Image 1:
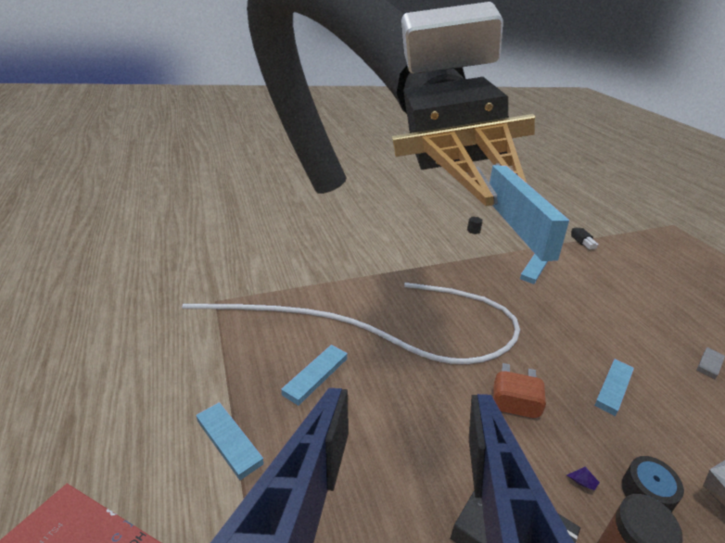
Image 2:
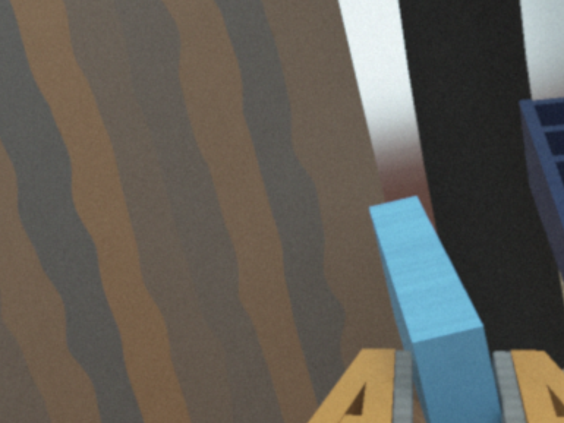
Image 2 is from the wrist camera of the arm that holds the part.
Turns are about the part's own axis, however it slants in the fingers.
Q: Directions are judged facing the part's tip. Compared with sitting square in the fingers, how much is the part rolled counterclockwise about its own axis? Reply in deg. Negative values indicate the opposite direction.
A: -12.8
